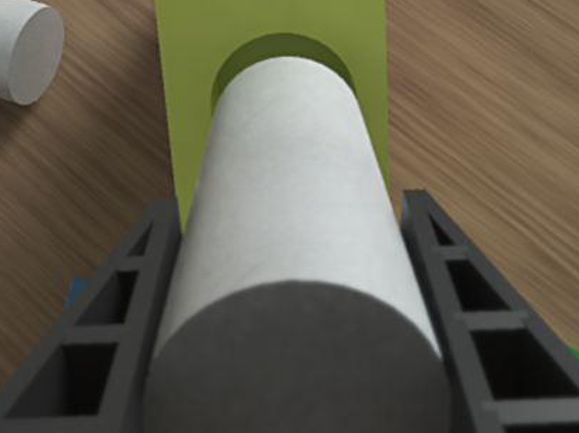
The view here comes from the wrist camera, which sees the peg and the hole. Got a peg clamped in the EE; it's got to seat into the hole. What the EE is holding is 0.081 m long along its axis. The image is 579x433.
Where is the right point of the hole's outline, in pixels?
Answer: (357, 103)
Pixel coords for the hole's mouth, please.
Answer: (283, 104)
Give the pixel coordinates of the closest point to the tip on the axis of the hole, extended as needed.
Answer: (284, 122)
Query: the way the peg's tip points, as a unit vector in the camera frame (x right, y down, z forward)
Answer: [-0.03, -0.30, 0.95]
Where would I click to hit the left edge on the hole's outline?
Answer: (210, 106)
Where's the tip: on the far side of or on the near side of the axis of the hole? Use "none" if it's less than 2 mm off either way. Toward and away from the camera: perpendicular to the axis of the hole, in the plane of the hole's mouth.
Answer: none
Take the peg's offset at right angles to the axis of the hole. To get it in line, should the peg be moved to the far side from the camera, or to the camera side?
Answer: To the camera side, 1 mm.
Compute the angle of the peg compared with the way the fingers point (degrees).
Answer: 15
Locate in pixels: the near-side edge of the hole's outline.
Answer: (282, 32)
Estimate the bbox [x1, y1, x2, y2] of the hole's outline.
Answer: [210, 33, 356, 173]
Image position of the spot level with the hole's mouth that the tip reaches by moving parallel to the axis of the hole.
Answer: (286, 111)
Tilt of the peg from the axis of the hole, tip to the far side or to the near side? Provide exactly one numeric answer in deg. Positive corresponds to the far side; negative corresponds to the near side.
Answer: 0
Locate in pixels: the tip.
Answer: (287, 129)
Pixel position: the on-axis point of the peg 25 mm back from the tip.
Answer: (289, 180)
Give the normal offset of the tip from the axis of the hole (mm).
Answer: 2
